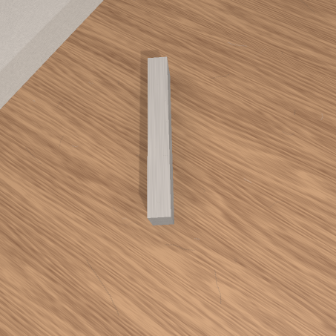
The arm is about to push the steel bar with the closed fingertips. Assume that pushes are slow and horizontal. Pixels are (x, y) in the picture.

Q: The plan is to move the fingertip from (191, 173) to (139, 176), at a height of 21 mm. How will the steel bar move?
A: It slides, and turns clockwise by about 25° (seen from above).
